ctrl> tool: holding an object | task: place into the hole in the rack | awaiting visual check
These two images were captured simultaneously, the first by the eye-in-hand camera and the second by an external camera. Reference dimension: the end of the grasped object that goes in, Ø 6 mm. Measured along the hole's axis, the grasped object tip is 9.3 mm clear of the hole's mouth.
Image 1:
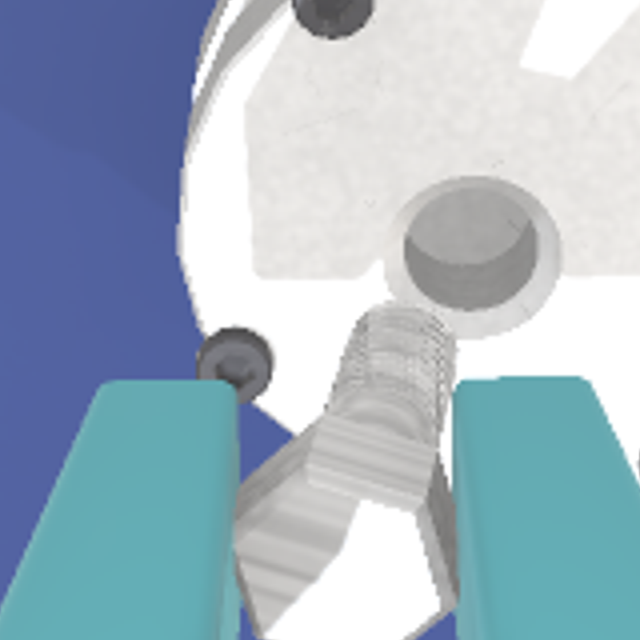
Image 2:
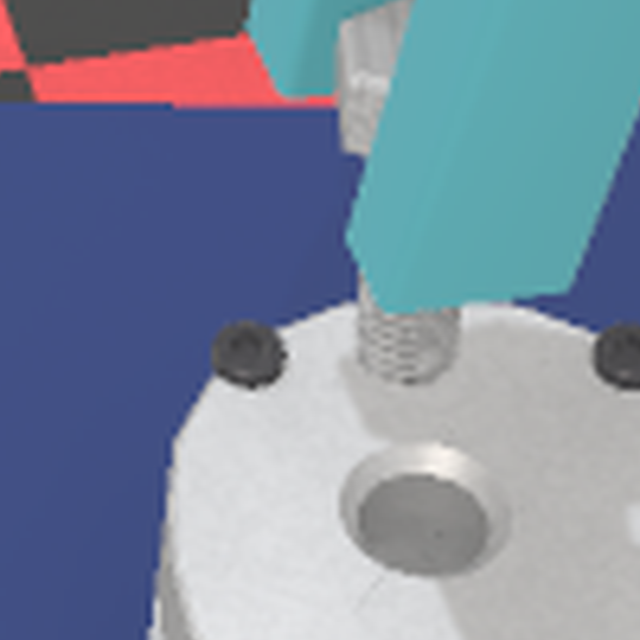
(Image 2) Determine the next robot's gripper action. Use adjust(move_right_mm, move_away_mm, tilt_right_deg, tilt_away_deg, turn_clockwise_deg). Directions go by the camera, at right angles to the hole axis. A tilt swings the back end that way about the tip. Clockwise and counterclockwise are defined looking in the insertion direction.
adjust(2.5, -3.2, 3, -8, 0)
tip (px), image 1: (404,348)
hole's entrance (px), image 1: (472,259)
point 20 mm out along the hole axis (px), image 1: (494,432)
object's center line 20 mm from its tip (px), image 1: (347,542)
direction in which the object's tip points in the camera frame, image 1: [0.16, -0.39, 0.91]
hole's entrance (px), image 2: (425,510)
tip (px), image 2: (405,357)
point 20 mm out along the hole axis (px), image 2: (463,284)
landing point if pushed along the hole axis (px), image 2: (388,461)
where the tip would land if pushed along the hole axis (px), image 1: (399,273)
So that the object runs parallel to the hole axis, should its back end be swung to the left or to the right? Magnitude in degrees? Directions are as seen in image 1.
right, 9°
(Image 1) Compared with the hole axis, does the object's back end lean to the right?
no
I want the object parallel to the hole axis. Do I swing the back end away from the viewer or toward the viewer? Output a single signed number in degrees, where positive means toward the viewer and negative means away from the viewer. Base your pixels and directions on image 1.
-1
